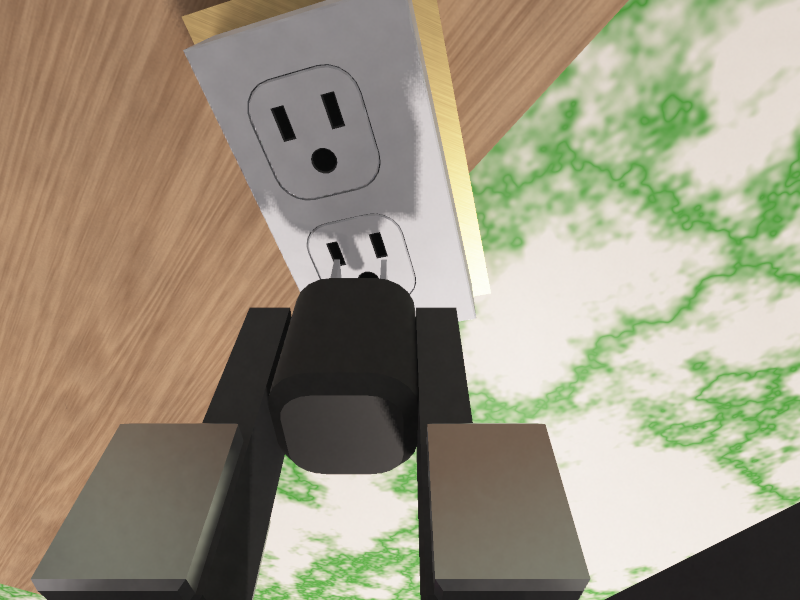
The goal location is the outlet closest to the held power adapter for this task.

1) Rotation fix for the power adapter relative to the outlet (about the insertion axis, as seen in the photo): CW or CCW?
CCW
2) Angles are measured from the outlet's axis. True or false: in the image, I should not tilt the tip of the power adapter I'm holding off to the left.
True
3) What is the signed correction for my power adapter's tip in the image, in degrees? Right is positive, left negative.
2°
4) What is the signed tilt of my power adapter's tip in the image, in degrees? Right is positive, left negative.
-2°
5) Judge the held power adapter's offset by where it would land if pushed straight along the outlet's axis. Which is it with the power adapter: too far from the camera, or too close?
Too far from the camera, 1 mm.
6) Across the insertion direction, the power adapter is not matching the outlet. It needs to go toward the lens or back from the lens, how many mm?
Toward the lens, 1 mm.
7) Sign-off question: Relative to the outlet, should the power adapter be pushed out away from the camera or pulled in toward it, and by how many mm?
In toward the camera, 1 mm
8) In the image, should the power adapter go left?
Yes
